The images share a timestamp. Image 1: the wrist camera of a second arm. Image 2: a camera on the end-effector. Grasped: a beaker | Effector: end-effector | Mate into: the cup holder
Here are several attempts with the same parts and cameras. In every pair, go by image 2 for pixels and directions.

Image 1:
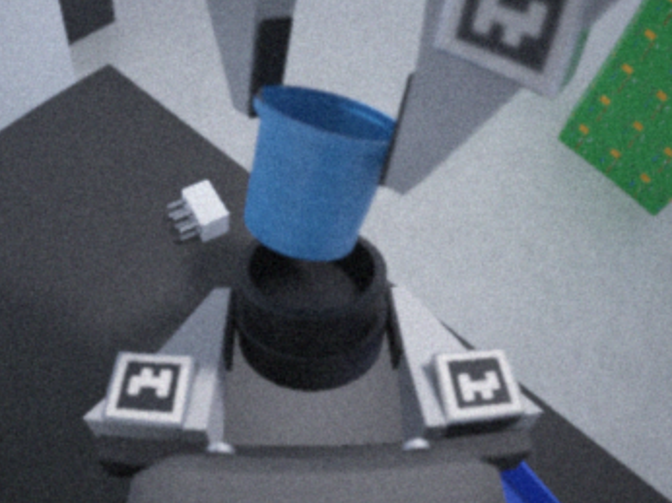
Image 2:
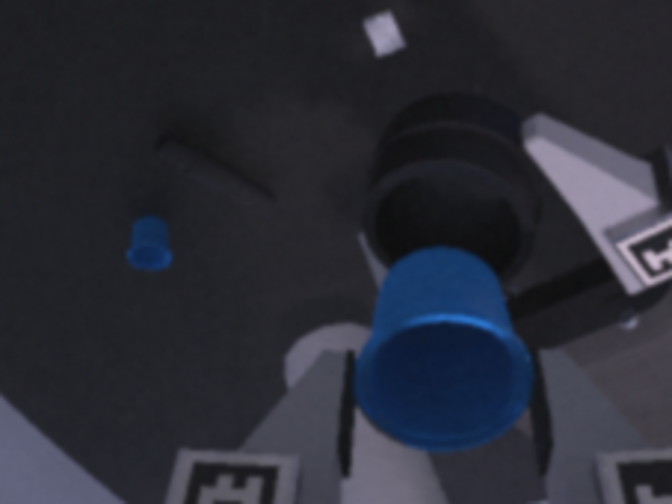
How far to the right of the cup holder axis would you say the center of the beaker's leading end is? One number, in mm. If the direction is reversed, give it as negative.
1.2

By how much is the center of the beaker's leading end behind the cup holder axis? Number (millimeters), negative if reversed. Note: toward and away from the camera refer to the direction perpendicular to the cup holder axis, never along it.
5.0

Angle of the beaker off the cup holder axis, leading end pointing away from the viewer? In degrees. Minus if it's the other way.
13.0

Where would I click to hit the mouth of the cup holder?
[447, 233]

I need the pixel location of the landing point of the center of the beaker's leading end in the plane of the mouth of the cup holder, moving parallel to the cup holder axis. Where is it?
[449, 253]

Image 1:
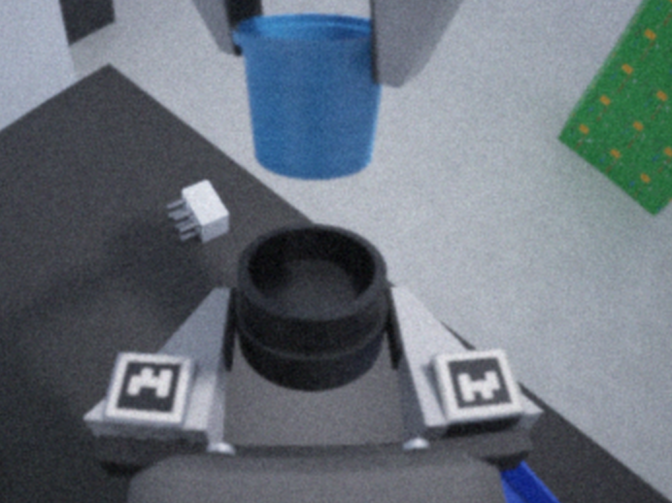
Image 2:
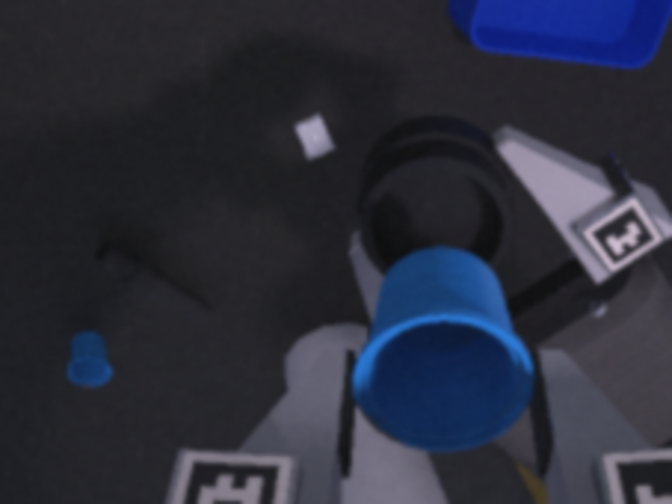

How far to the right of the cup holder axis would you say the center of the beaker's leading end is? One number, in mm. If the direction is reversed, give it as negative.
0.0

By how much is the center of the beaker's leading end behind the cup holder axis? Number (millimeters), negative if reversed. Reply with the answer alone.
0.0

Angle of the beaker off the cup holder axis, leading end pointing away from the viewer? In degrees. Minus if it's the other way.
0.0

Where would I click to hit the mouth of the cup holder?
[437, 230]

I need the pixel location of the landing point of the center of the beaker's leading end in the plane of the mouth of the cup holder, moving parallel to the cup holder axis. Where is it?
[437, 230]

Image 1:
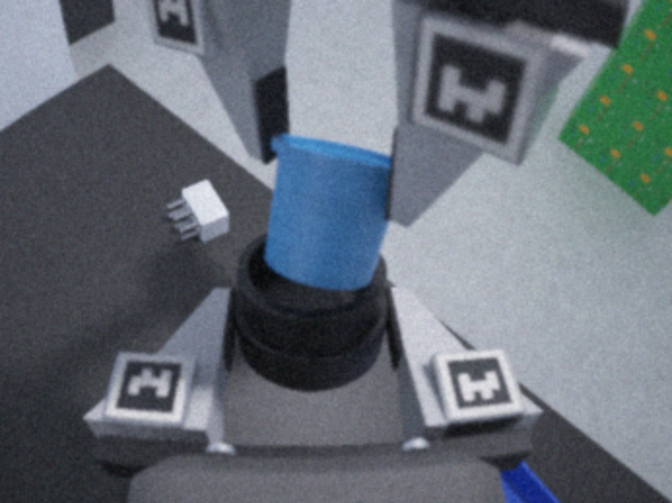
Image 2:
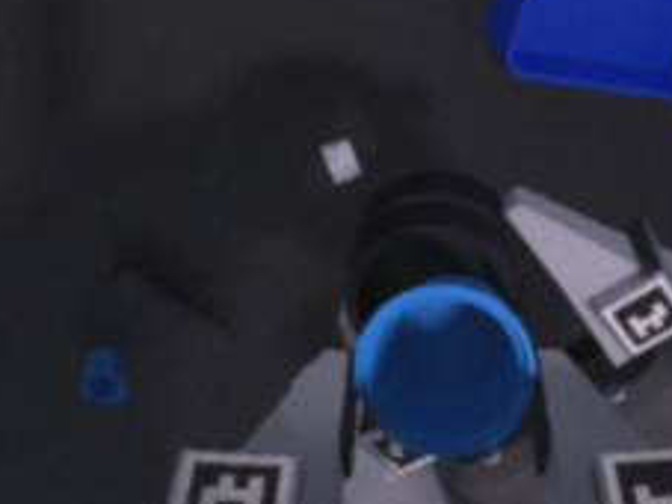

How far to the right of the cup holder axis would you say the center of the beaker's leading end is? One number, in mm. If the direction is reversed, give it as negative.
4.6

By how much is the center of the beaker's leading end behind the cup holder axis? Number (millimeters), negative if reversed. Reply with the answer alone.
3.3

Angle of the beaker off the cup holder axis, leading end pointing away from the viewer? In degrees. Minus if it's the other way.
20.8

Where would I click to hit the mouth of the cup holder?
[432, 305]

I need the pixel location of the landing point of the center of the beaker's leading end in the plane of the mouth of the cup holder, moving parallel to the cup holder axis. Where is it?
[453, 321]

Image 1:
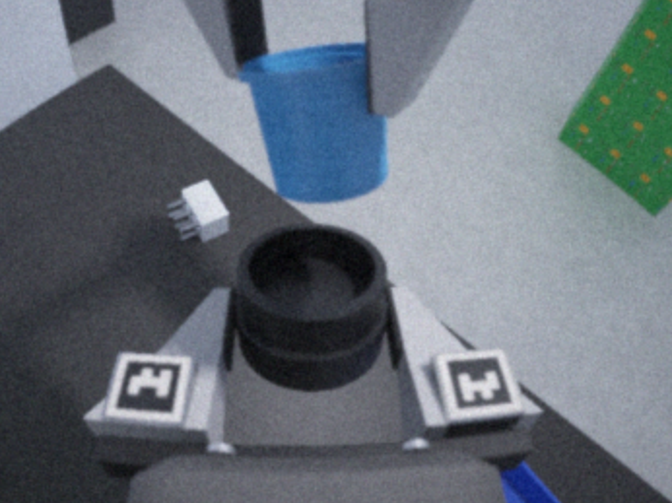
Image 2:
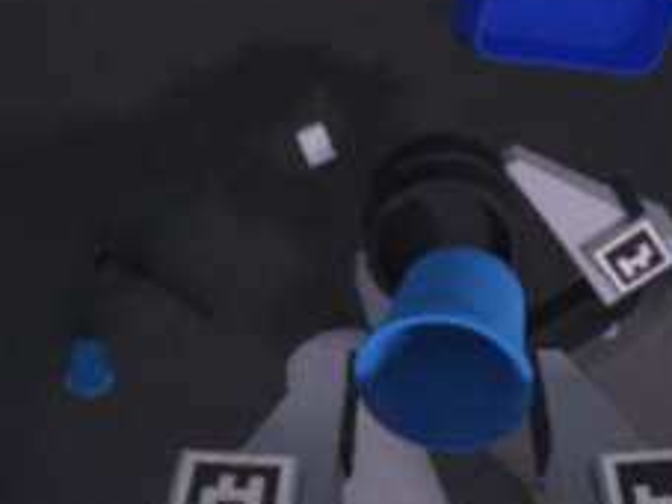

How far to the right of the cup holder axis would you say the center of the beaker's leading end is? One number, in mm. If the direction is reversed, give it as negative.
2.8

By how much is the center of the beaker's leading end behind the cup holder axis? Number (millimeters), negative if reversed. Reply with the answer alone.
-2.5

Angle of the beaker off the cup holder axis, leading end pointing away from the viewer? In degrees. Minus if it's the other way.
-0.2

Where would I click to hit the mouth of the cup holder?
[444, 253]

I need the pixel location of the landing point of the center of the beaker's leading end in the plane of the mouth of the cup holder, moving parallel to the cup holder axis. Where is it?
[456, 242]

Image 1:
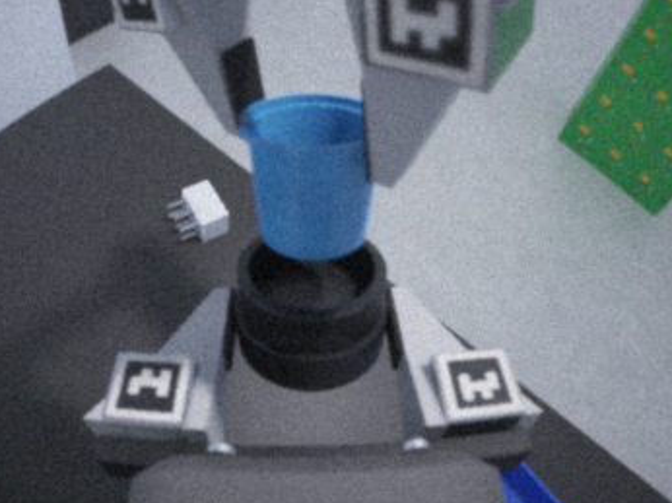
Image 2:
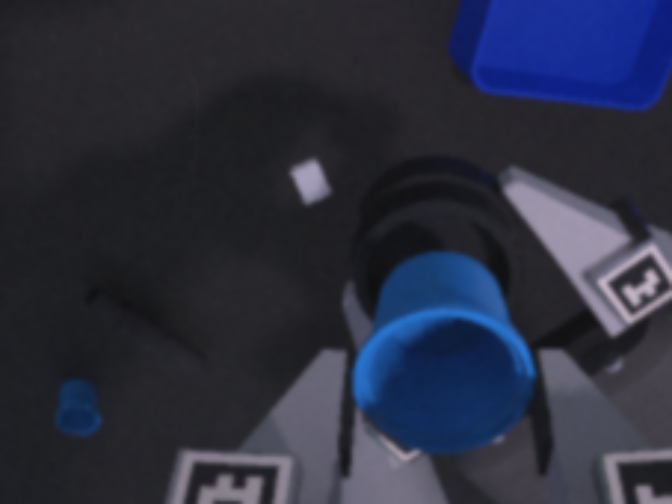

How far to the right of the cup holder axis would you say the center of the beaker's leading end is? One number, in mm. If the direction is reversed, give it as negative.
0.2

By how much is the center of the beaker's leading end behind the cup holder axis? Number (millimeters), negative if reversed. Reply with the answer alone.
-0.2

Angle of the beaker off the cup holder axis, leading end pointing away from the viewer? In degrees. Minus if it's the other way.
0.0

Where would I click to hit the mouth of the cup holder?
[438, 280]

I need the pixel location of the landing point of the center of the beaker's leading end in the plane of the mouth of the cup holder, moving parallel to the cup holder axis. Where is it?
[439, 280]

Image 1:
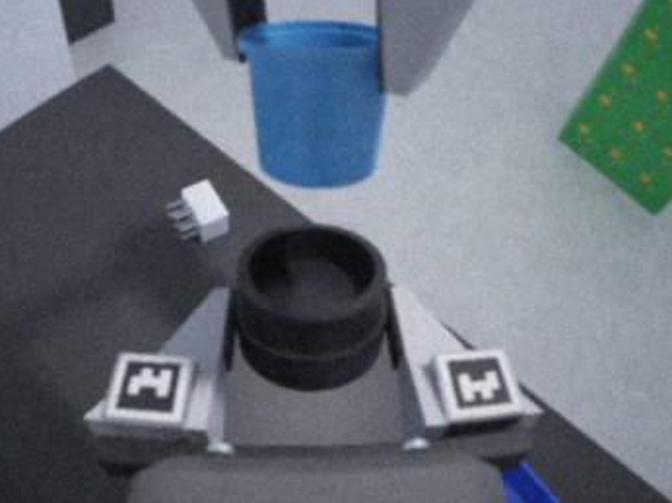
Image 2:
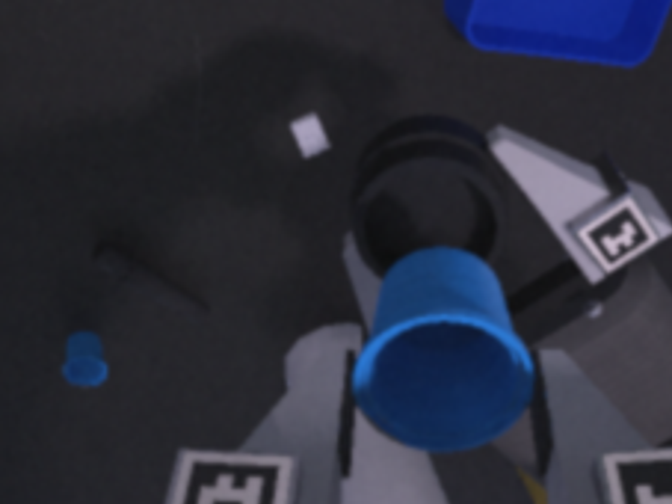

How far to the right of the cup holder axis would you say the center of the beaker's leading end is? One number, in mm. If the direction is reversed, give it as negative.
1.4

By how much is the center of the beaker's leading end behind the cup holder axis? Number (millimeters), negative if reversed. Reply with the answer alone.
0.4

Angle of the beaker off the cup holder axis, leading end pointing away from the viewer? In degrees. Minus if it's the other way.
0.2

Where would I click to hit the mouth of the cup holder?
[430, 230]

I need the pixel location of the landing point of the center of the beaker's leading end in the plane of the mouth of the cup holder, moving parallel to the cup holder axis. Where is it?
[436, 232]
